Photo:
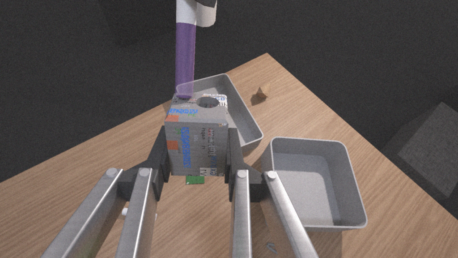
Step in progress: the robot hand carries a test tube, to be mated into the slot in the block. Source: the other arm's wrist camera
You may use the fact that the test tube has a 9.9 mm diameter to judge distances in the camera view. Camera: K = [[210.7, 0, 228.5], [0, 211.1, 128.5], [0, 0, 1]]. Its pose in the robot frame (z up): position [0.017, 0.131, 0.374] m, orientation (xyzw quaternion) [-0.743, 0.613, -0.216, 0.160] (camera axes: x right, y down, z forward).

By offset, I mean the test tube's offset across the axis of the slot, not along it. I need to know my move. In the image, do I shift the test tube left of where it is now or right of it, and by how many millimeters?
Right of it, 13.2 mm
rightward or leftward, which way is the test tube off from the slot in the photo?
leftward
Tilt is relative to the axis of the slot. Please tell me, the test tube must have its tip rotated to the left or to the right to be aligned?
To the right.
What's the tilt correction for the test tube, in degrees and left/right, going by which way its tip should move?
4° right
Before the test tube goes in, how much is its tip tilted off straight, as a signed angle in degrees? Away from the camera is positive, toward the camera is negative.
-18°
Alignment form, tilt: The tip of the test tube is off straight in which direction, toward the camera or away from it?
The tip is off straight by 18° toward the camera.
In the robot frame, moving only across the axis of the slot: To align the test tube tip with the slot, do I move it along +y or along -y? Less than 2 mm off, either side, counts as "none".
-y
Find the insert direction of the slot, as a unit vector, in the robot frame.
[-0.39, -0.10, -0.92]
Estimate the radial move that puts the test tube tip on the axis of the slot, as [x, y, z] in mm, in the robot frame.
[0.0, -13.6, 1.5]
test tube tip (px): (184, 96)
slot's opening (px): (207, 102)
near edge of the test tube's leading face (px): (183, 97)
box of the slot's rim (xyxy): [195, 96, 219, 108]
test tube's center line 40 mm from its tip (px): (186, 18)
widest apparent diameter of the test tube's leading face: 16 px
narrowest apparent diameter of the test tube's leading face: 3 px
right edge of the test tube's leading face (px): (191, 97)
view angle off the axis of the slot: 61 deg
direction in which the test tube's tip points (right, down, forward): [-0.09, 0.95, 0.31]
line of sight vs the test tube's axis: 80 deg
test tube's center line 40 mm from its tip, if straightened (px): (179, 18)
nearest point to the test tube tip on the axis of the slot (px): (207, 99)
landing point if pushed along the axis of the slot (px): (184, 98)
